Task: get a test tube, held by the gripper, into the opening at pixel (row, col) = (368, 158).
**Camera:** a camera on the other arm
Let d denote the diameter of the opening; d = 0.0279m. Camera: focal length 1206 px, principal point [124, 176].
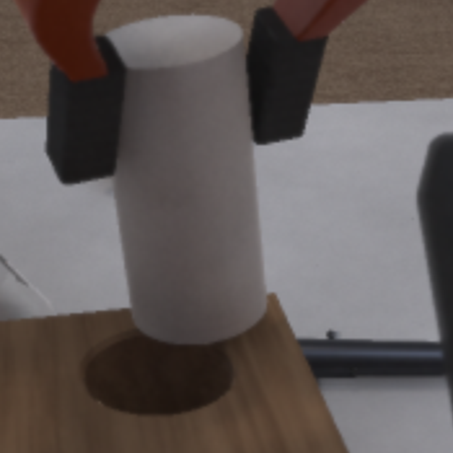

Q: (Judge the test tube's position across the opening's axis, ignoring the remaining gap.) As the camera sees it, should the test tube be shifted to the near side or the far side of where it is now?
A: the near side

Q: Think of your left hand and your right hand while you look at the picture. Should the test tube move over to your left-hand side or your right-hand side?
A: It should move over to the left-hand side.

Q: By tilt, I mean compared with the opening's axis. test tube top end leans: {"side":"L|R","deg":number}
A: {"side":"L","deg":4}

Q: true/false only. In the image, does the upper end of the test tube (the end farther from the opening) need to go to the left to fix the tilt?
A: false

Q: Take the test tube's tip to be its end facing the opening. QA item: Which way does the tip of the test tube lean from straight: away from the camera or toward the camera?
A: The tip leans 2° away from the camera.

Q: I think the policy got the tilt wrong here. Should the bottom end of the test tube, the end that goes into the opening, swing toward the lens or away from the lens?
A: toward

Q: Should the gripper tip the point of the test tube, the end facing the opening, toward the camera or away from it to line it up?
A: Toward the camera
